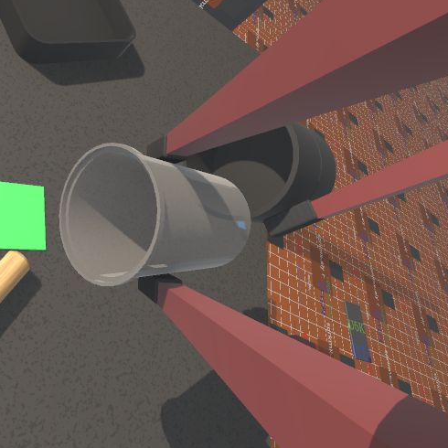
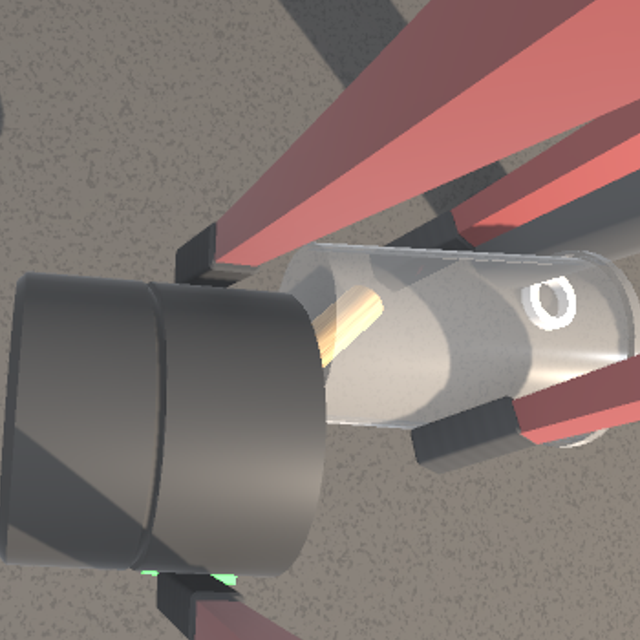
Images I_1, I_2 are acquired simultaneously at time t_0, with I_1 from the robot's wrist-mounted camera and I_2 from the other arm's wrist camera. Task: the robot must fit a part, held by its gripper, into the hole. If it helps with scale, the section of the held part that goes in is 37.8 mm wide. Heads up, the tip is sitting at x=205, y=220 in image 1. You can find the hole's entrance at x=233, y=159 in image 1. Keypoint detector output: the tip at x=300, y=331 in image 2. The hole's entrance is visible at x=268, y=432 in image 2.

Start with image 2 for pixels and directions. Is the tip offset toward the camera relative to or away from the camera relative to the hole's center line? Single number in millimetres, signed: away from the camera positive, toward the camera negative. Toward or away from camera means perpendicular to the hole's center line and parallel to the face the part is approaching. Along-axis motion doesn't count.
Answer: +18.2
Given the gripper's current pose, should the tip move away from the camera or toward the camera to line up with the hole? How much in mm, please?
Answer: Toward, 18.2 mm
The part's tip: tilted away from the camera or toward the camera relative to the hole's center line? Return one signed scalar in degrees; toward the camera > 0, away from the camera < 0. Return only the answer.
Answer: -1
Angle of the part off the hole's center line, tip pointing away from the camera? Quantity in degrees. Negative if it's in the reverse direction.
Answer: +1
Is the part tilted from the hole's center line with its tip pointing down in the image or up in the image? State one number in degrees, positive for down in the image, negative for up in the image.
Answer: +1
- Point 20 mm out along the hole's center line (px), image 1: x=209, y=151
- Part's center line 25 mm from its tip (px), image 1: x=169, y=217
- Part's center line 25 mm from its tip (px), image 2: x=413, y=339
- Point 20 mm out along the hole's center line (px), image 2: x=371, y=438
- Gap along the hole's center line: 11.6 mm
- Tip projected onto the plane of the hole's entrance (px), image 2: x=247, y=327
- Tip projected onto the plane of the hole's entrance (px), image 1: x=219, y=221
